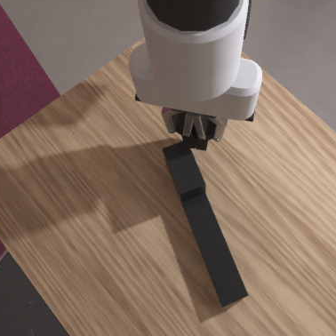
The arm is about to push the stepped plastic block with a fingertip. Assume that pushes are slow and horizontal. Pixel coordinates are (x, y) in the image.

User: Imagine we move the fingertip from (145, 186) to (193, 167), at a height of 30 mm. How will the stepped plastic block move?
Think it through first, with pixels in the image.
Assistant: In the image, it goes mostly right.
The center of mass is at (196, 205).
The push's line passes above the center of mass.
Pushing right, above the center of mass, turns it clockwise.
Answer: It slides, and turns clockwise by about 25° (seen from above).
